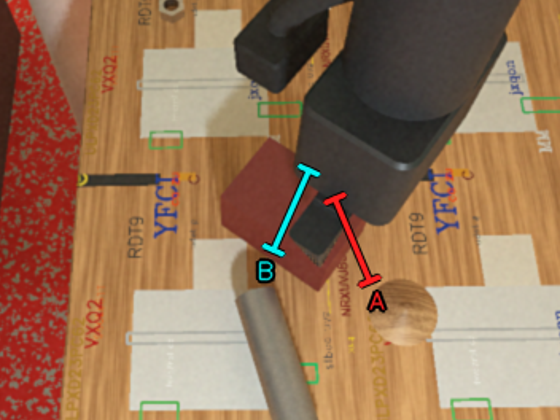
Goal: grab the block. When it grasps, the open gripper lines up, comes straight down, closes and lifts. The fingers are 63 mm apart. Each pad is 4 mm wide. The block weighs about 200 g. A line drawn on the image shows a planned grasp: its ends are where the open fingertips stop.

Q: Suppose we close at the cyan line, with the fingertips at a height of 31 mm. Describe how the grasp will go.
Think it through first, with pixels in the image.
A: Open fingertips: (273, 250) and (308, 170)
Way in: clear.
The fingers overlap it by 19 mm from their tips.
Width at the pads: 56 mm
Once gripped, the pads press on it about 15° from head-on.
Weight: about 200 g
Center of mass: (294, 215), 3 mm horizontally from the middle of where it's gripped
The pads can hold that.
Answer: It's held firmly, and lifts cleanly.
